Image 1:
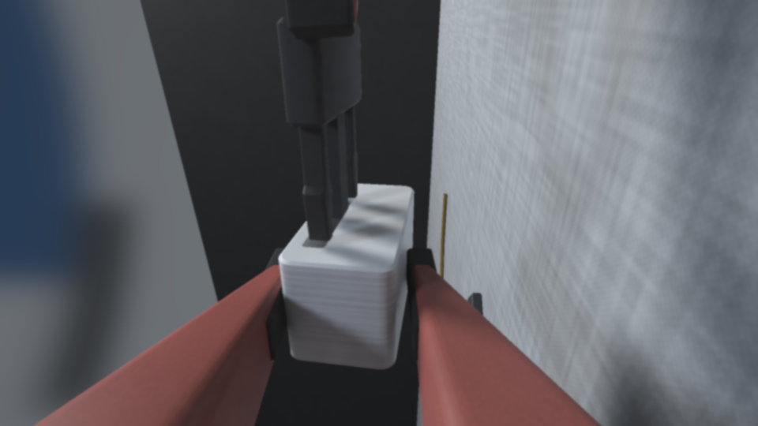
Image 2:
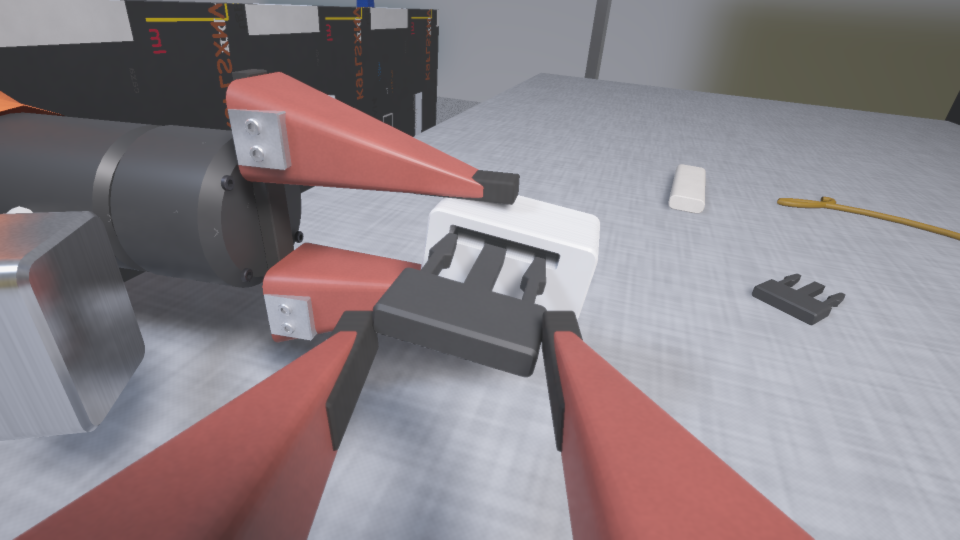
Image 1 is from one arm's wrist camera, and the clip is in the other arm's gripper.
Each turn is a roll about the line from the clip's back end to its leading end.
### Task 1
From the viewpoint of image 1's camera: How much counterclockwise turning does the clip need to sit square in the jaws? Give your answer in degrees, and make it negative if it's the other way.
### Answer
12

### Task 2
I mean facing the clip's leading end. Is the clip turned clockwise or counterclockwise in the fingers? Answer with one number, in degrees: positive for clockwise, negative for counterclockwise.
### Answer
-12
